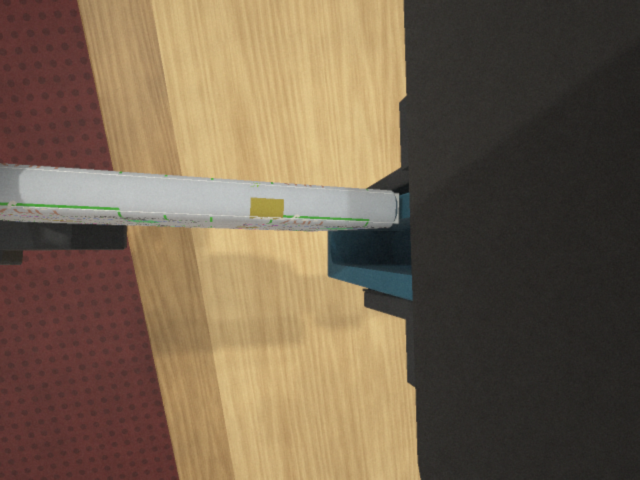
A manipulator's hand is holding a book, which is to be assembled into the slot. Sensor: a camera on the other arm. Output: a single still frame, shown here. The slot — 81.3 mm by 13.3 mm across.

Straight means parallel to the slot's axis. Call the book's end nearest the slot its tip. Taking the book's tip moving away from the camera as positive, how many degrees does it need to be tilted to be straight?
-3°

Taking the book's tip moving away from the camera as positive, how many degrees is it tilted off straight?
3°

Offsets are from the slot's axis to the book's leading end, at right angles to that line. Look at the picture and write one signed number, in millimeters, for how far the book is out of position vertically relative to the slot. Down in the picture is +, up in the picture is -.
-9.5 mm

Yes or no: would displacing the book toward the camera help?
Yes

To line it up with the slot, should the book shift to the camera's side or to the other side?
the camera's side

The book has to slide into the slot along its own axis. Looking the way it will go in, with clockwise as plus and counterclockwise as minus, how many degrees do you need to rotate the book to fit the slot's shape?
-2°

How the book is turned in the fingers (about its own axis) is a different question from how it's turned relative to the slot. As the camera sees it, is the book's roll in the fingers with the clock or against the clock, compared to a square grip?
with the clock

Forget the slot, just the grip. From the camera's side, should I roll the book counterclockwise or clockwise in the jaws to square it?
counterclockwise

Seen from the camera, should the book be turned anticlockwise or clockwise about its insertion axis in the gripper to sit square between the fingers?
Anticlockwise
